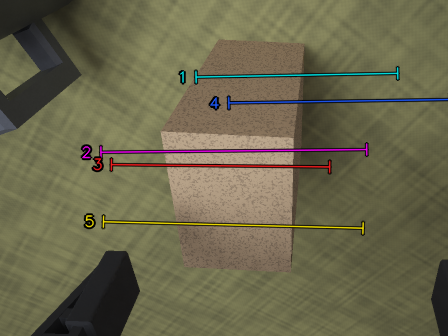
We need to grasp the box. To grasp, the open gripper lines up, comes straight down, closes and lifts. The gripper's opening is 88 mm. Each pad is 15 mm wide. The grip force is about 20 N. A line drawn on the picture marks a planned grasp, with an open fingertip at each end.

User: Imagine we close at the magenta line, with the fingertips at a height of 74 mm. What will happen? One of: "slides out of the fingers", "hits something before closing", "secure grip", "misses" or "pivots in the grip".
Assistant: secure grip
